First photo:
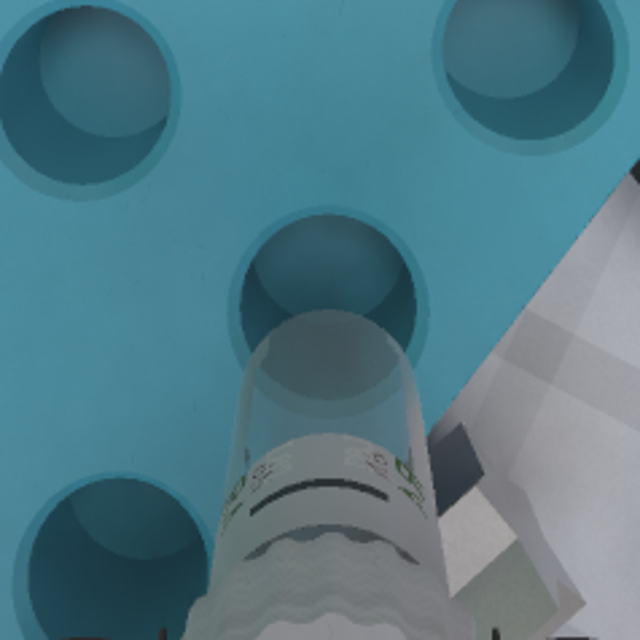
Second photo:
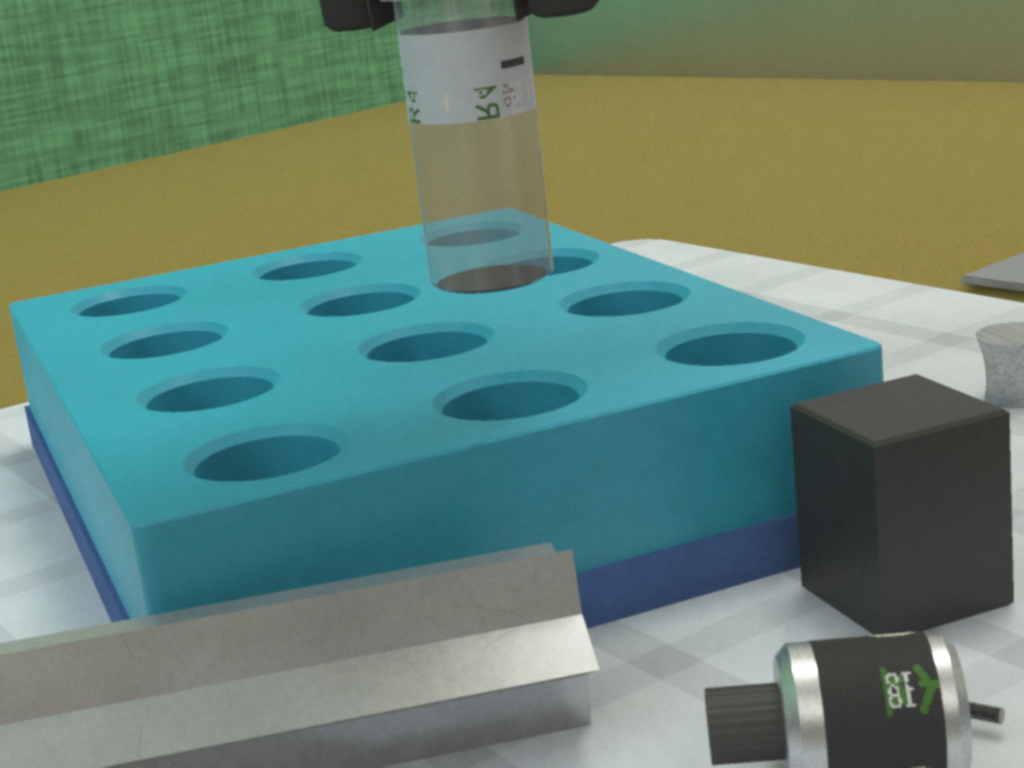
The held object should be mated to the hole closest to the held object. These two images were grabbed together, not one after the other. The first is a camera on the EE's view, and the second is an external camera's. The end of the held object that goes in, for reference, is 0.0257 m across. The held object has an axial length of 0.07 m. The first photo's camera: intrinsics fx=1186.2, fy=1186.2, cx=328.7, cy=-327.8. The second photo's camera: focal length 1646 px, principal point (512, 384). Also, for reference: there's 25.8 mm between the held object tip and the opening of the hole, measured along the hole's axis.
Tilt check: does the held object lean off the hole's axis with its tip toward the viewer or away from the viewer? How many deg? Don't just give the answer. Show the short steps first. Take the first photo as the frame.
Tip at (328, 401)
30 mm back along its center line: (328, 530)
If it were straight, that would be at (328, 529)
The difference has a component of 1.0 px away from the viewer
At about 9.17 px/mm, that's 1.0 / 9.17 = 0.1 mm
Its tail end leans asin(0.1 / 30) = 0° that way
So: 0°

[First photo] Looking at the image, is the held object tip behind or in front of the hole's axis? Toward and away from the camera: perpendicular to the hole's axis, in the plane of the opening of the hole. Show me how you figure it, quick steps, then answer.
The first photo: tip at (328, 401), hole at (328, 311)
The second photo: tip at (492, 278), hole at (509, 394)
Let g be the gap along the axis, d the offset away from the first photo's camera, and s the offset to the right in the first photo
s ≈ 0.1 mm
In the first photo it looks 11.3 mm out along the axis: 0.37 g + 0.93 d = 11.3
In the second photo it looks 24.2 mm out along the axis: 0.95 g - 0.26 d - 0.15 s = 24.2
Solving: g = 26.0 mm, d = 1.8 mm
So: behind
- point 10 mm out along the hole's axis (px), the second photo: (504, 349)
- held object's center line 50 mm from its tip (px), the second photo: (463, 33)
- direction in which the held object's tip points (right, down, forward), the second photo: [0.11, 0.95, 0.30]
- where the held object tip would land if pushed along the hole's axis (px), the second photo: (506, 397)
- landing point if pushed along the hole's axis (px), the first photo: (328, 322)
